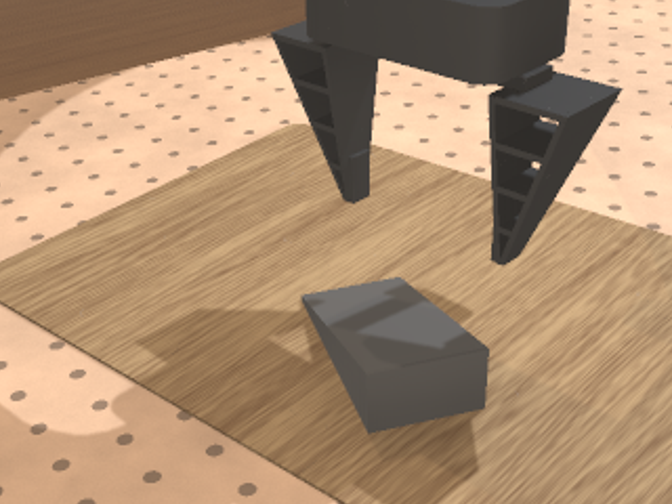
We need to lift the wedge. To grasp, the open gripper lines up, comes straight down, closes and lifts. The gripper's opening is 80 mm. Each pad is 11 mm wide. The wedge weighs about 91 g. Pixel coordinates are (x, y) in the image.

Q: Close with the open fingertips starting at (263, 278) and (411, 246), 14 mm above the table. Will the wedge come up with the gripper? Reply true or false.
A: false
